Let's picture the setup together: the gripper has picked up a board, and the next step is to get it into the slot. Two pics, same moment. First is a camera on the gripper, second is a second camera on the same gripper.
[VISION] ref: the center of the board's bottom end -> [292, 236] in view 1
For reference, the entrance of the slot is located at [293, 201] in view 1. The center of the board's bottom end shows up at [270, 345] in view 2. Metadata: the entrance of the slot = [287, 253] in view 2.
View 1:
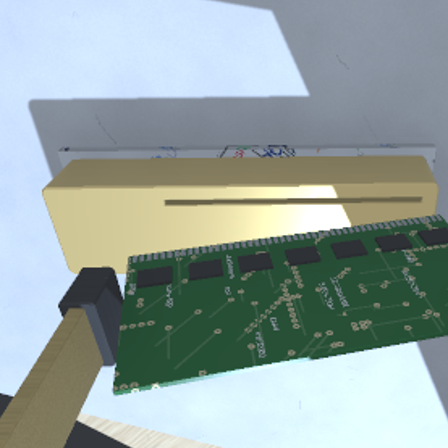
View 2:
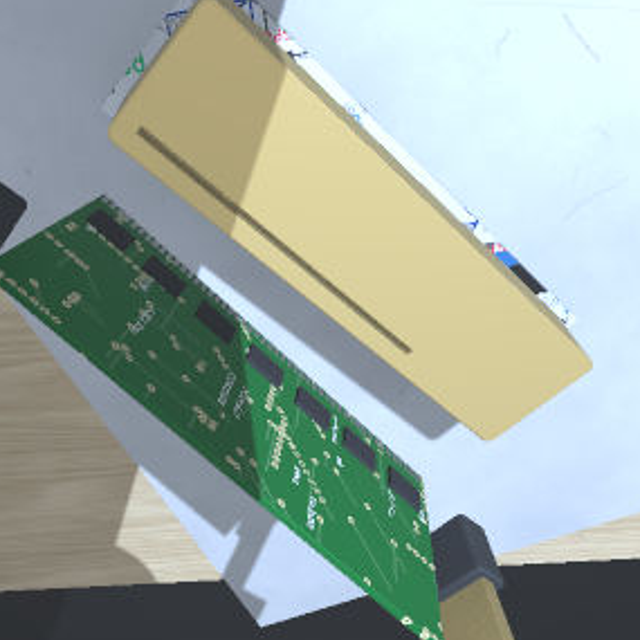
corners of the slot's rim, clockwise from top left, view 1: [169, 200], [416, 197], [416, 202], [170, 205]
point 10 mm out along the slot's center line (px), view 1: [292, 213]
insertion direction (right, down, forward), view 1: [0.00, -0.58, 0.82]
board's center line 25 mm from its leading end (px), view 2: [254, 394]
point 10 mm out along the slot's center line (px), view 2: [290, 269]
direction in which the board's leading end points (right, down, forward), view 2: [0.17, -0.44, 0.88]
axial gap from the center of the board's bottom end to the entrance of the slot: 39 mm
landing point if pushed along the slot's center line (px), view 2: [264, 269]
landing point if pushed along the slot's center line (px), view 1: [296, 182]
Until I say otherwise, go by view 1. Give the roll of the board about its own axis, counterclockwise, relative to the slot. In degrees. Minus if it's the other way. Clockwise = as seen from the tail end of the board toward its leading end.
0
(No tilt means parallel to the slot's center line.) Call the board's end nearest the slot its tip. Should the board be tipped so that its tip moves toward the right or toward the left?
Its tip should move toward the right.
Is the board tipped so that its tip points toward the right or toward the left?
Its tip points toward the left.
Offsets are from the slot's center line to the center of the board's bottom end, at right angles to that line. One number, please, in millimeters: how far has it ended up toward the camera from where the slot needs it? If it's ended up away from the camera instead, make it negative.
+8 mm
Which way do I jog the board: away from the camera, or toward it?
away
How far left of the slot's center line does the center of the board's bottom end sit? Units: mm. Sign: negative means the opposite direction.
-1
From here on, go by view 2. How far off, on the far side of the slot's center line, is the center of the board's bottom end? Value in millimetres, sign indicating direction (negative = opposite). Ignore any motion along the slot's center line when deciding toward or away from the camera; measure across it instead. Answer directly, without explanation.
4
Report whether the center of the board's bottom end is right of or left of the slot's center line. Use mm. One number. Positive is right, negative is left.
-7
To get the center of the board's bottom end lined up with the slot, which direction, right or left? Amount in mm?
7 mm right
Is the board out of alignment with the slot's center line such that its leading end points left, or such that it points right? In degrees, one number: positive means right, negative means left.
8
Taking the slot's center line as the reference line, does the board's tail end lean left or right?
left
